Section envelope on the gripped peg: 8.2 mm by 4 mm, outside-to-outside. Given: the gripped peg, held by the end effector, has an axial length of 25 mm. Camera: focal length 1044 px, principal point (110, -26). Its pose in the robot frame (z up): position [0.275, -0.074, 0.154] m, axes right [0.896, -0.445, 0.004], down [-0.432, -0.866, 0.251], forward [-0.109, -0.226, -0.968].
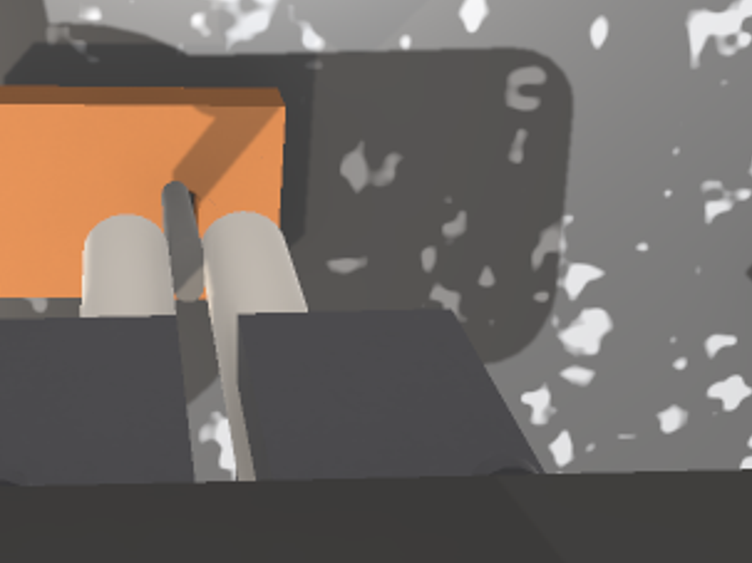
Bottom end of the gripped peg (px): (175, 207)
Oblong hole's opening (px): (183, 218)
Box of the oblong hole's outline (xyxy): [167, 191, 199, 244]
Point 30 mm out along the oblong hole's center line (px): (200, 332)
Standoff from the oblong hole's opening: 2.9 mm
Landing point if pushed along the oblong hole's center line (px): (174, 198)
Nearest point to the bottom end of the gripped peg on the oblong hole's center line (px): (184, 227)

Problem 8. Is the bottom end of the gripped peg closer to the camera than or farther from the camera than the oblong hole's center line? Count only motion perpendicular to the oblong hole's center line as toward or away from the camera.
Closer

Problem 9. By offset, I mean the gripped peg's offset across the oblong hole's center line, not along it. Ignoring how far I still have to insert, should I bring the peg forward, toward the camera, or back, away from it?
I should bring it back.

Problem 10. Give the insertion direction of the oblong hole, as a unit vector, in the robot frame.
[0.00, 0.00, -1.00]

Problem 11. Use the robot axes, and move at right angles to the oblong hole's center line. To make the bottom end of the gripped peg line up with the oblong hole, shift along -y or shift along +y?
-y

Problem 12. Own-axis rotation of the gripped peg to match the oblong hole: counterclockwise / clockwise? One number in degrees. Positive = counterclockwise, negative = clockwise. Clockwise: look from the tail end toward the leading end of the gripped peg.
-2

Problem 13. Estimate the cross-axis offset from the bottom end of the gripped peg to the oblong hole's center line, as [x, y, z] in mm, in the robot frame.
[-0.2, -3.5, 0.0]

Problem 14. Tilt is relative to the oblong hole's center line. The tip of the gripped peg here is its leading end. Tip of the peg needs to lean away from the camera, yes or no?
No

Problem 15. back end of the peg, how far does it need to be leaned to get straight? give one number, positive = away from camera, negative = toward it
+10°
